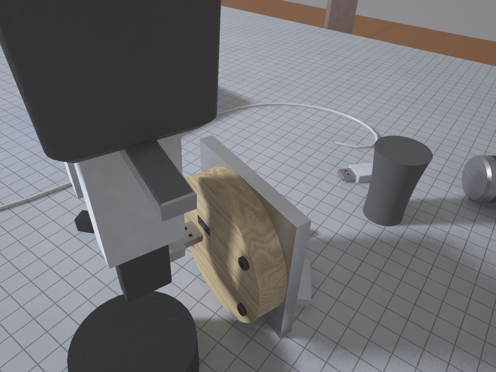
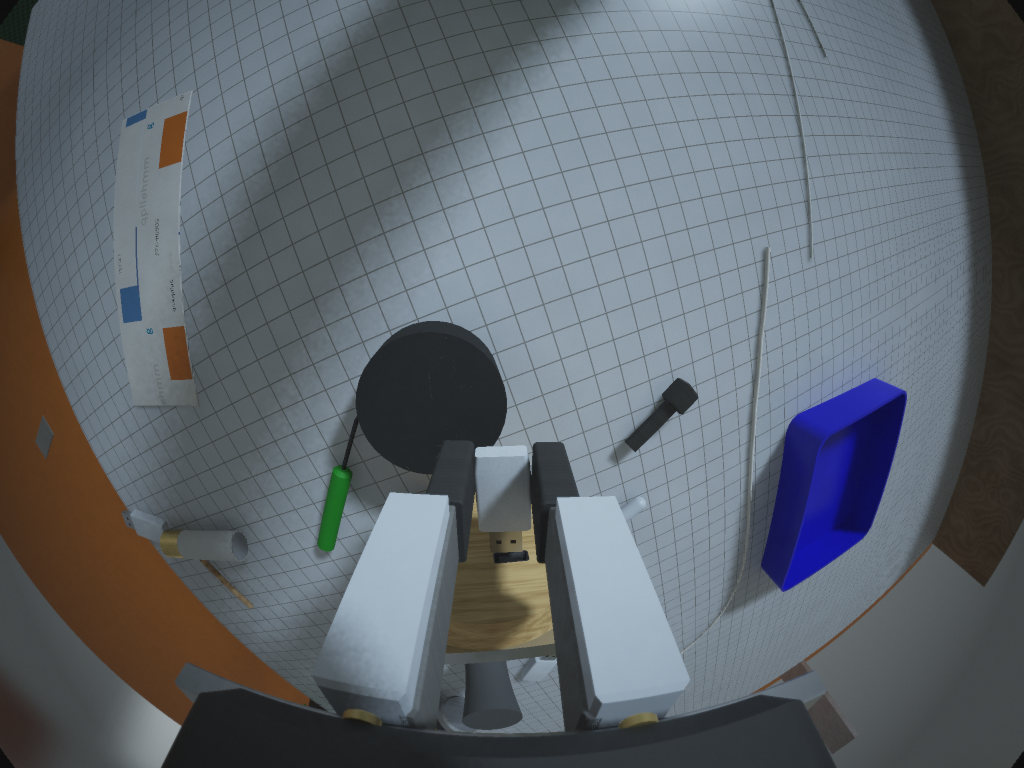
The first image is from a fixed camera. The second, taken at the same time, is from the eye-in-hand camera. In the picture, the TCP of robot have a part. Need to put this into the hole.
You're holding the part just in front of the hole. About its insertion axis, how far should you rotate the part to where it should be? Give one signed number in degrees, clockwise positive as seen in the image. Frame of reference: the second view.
-7°
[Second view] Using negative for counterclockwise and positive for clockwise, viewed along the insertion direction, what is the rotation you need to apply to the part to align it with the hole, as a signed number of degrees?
-7°
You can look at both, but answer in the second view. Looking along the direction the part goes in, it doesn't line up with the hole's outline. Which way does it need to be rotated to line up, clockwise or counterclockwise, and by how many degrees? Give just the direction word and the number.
counterclockwise 7
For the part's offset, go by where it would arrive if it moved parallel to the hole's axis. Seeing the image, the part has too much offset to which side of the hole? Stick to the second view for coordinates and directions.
The left
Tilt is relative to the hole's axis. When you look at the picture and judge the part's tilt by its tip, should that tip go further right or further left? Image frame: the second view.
The tip should go further left.
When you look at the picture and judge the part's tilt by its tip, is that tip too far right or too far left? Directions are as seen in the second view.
The tip is too far right.
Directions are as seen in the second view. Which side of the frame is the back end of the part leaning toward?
Left
